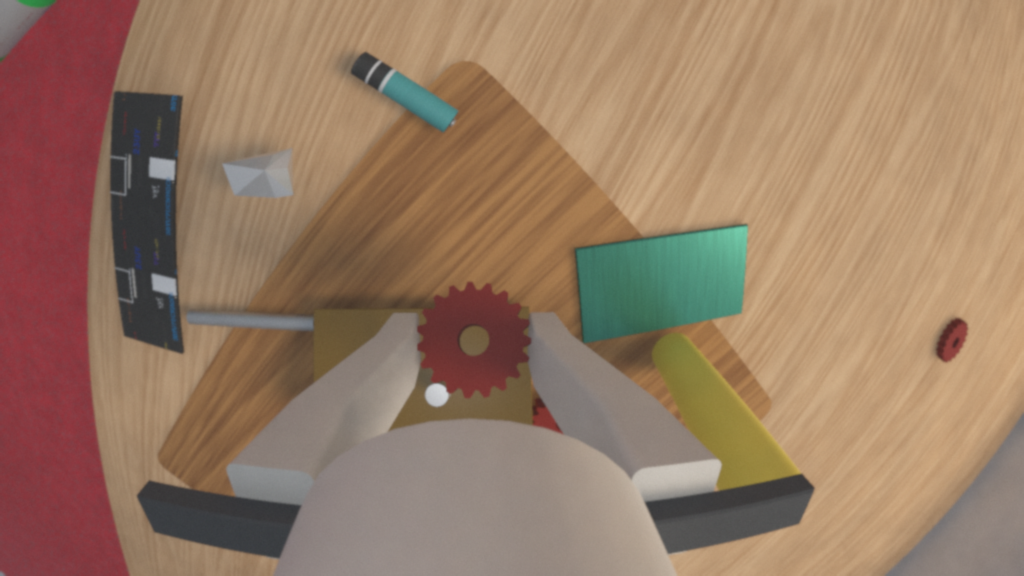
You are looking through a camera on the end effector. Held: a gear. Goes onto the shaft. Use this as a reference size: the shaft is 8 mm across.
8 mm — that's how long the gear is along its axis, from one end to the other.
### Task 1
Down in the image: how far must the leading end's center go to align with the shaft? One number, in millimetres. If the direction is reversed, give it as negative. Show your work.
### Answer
Leading end at [474, 341], shaft at [436, 395]
Gap along the axis ≈ 10.8 mm
Pushed straight on, it lands at [475, 341]
Its miss has a component of 53.7 px up in the image
Scale that way ≈ 2.84 px/mm
Offset = 53.7 / 2.84 = 18.9 mm
=> 18.9
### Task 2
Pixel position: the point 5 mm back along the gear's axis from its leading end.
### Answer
[473, 340]
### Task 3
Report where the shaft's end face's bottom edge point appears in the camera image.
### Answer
[436, 406]
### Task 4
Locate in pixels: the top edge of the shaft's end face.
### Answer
[436, 383]
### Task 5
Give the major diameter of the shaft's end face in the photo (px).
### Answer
23 px
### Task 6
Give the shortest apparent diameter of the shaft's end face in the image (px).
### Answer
22 px
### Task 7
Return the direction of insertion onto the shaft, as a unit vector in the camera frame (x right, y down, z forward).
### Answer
[-0.07, 0.14, 0.99]
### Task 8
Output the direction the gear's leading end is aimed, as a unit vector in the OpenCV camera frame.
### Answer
[-0.01, 0.17, 0.99]
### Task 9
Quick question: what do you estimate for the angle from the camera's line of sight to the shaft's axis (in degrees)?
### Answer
7 degrees
